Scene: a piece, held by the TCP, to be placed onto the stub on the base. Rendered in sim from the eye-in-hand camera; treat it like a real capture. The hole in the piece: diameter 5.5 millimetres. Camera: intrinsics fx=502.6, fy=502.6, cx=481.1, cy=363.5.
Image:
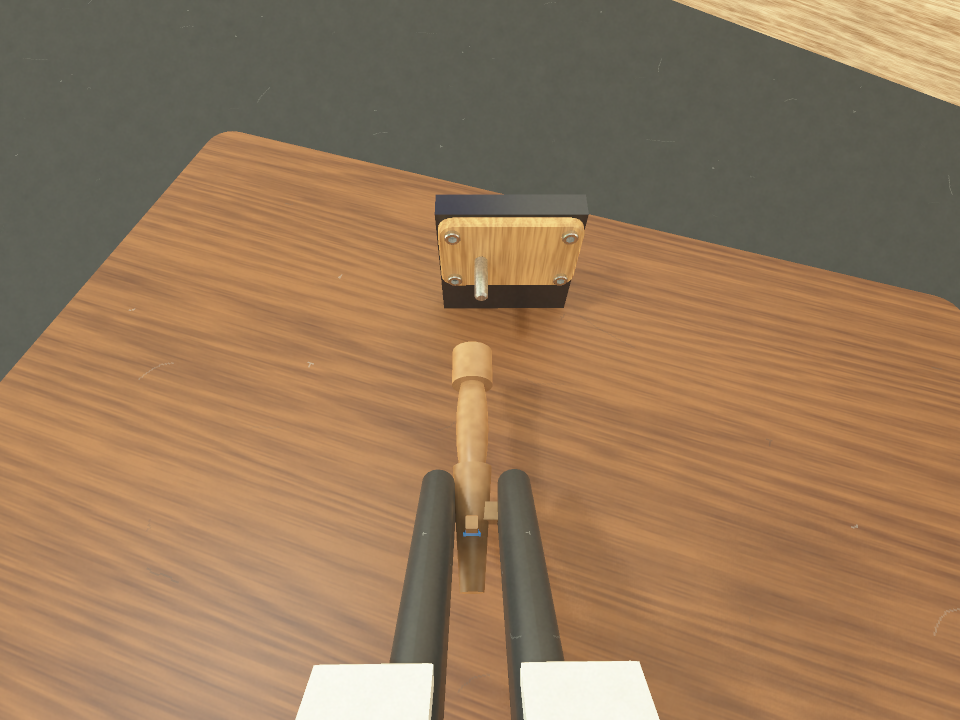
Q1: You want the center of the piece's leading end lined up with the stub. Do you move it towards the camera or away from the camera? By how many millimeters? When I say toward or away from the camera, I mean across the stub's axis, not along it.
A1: Away, 3.1 mm
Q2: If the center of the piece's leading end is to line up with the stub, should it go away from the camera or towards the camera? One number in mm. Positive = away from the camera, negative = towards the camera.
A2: 3.1
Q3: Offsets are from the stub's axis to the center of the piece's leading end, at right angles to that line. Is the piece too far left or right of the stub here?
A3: left
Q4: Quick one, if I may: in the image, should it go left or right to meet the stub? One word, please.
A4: right
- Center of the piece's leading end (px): (472, 351)
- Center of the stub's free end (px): (481, 298)
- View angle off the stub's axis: 54.3 degrees
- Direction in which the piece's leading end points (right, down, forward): [-0.01, -0.87, 0.49]
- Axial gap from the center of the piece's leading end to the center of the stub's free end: 24.8 mm
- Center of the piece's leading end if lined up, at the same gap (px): (482, 355)
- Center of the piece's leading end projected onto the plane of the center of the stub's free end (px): (472, 293)
